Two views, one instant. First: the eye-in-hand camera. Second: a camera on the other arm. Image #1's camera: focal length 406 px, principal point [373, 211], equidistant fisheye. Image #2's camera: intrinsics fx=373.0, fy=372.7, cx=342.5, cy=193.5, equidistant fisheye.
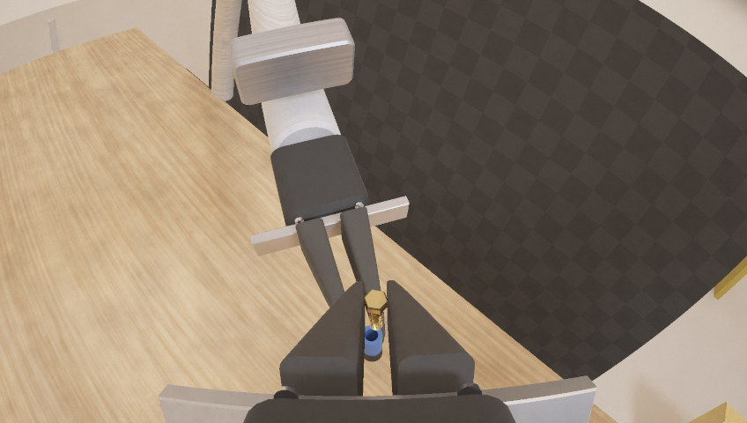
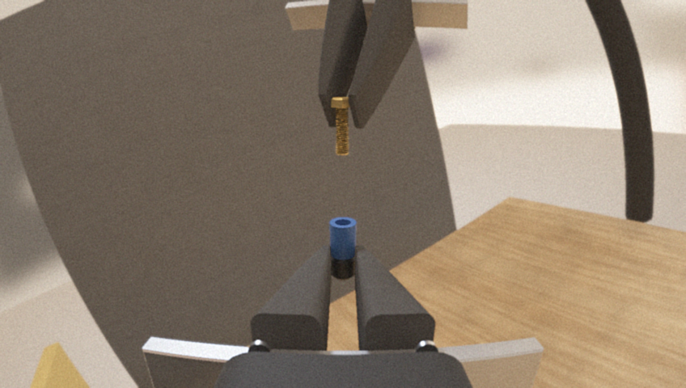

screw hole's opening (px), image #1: [371, 335]
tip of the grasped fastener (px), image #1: [376, 324]
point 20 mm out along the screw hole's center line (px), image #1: [370, 315]
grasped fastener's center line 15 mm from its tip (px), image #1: [376, 307]
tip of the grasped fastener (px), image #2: [342, 153]
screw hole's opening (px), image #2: [342, 222]
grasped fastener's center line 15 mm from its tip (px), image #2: [342, 114]
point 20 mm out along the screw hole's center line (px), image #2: [342, 171]
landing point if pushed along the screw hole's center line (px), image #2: [342, 215]
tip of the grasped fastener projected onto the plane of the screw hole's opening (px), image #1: [376, 348]
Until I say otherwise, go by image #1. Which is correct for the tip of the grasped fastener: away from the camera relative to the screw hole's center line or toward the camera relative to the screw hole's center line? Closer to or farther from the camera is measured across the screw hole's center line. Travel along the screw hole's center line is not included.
toward
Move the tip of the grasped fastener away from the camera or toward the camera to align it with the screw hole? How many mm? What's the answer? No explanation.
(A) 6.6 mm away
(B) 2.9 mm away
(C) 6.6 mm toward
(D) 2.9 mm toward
A
